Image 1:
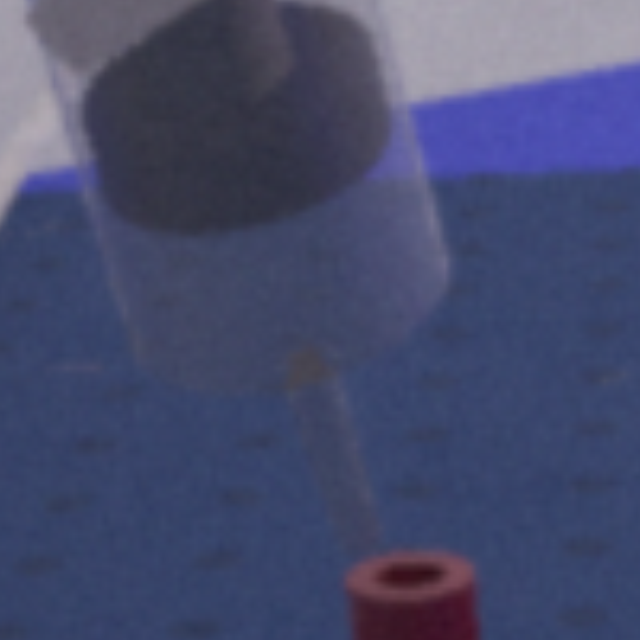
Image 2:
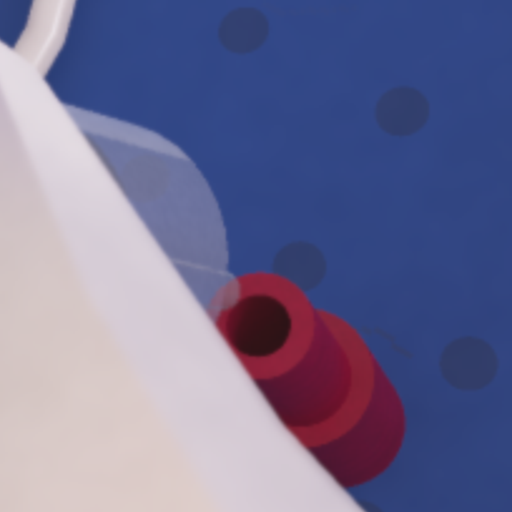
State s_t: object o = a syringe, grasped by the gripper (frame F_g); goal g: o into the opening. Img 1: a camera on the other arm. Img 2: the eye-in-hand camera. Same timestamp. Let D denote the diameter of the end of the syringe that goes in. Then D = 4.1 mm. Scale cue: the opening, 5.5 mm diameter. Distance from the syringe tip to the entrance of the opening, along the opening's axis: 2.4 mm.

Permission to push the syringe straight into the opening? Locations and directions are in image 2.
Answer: No. Tilt the syringe's rear end 16.1° to the right and 7.5° toward the top of the picture, pivoting on its bottom. Move the syringe 2 mm to the right and 3 mm toward the bottom of the picture. Then slide it straight in.
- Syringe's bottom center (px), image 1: (360, 542)
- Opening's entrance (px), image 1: (410, 575)
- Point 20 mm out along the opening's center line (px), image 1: (389, 313)
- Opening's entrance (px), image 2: (258, 325)
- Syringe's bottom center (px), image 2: (222, 290)
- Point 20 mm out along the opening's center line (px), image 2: (207, 262)
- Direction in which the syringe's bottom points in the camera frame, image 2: [0.65, 0.14, 0.75]
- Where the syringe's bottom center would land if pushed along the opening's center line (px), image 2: (228, 298)
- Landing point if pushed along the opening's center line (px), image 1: (363, 573)
